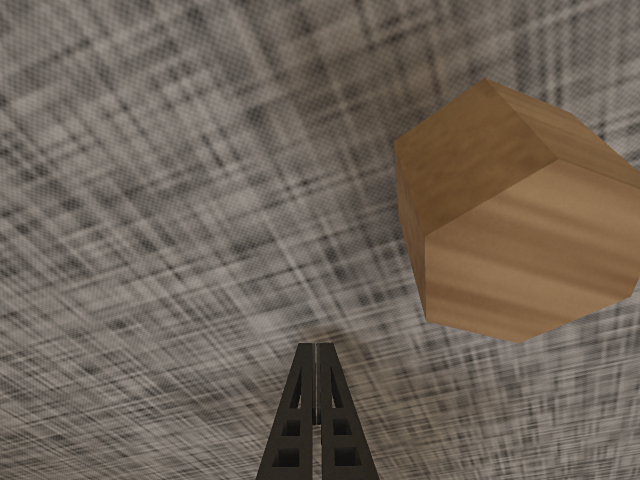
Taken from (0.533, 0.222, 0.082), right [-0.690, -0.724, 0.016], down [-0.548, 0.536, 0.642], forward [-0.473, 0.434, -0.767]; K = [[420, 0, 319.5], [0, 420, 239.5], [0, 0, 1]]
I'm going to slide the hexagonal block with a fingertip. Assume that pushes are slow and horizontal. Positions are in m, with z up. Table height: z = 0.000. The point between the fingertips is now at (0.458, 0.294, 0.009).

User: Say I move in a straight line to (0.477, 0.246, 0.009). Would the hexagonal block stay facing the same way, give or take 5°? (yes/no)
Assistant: no
